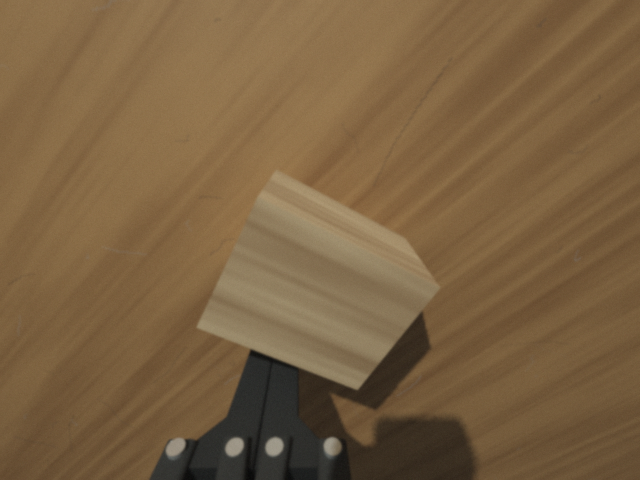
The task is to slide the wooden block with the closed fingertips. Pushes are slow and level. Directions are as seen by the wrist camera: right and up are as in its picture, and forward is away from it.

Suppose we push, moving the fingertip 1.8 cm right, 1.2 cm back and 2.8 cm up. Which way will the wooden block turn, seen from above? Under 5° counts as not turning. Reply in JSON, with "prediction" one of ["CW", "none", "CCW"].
{"prediction": "CCW"}

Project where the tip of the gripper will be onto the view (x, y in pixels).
(322, 296)

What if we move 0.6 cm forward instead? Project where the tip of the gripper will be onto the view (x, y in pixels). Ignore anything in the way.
(279, 354)
